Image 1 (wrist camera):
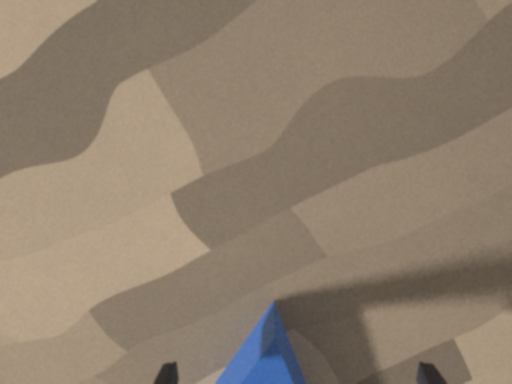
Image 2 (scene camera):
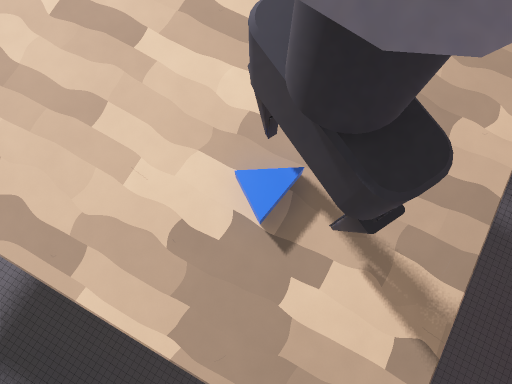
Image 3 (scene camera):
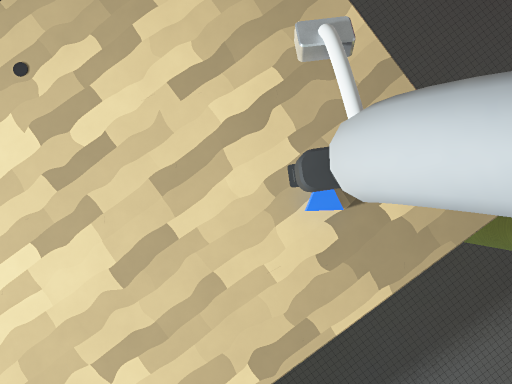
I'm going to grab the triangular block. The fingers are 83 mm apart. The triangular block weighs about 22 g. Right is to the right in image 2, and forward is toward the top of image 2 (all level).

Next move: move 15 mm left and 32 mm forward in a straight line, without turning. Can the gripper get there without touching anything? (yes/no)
yes
